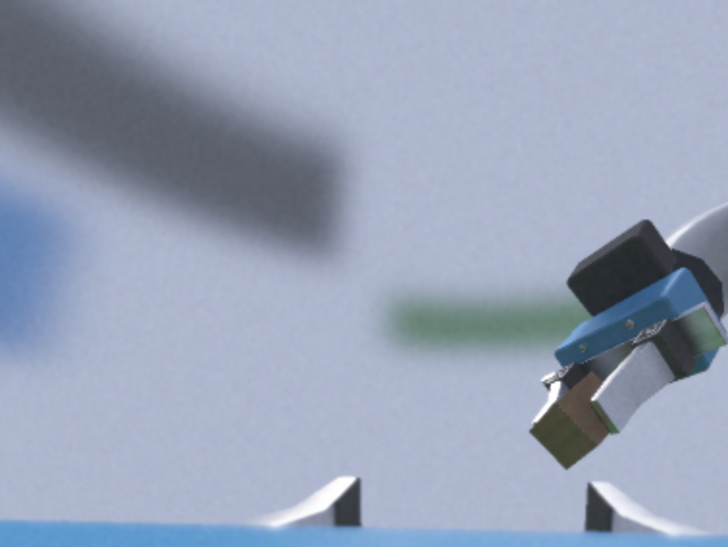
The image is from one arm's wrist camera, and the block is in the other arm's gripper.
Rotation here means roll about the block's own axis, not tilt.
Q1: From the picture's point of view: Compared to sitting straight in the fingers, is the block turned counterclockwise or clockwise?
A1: counterclockwise

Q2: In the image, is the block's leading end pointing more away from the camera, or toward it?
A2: toward

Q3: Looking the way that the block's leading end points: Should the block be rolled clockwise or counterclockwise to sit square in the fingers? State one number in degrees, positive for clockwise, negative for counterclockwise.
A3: -18
